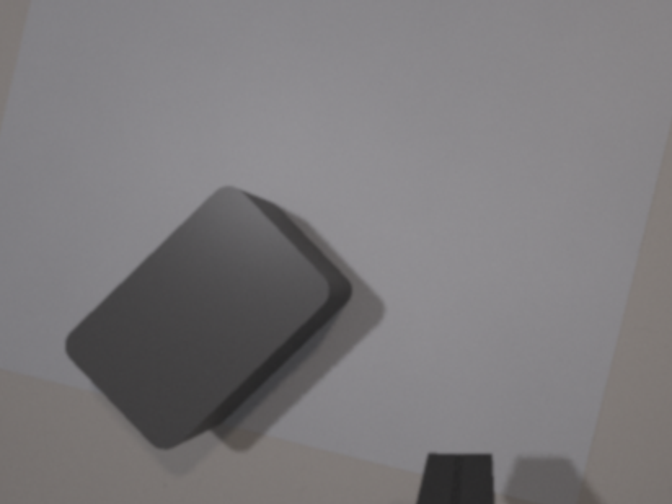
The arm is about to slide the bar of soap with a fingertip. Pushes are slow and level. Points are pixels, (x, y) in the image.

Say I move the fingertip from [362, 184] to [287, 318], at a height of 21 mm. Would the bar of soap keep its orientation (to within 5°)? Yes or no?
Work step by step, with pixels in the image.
In the image, it goes mostly down.
The center of mass is at [219, 316]. Projected to the push's height, it's at [204, 317].
The push's line passes right of the center of mass.
Pushing down, right of the center of mass, turns it clockwise.
Answer: No
